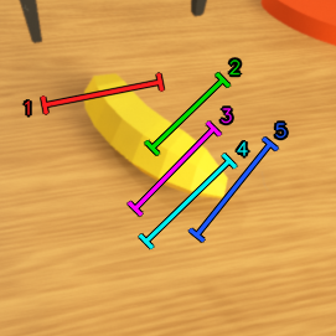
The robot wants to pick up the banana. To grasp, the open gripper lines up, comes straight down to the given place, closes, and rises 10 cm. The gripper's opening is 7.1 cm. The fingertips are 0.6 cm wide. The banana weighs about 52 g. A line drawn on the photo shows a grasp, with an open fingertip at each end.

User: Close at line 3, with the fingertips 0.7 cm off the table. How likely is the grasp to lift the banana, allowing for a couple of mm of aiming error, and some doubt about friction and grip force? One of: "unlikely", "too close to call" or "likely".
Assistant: likely
